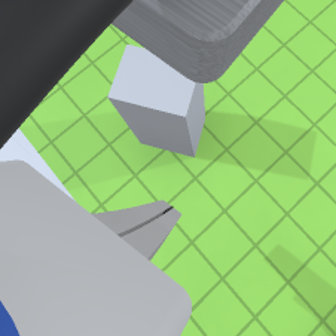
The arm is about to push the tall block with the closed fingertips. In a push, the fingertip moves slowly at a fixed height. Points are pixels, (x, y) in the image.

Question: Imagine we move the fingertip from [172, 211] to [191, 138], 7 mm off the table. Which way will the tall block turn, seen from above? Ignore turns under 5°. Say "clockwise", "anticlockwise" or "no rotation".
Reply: anticlockwise
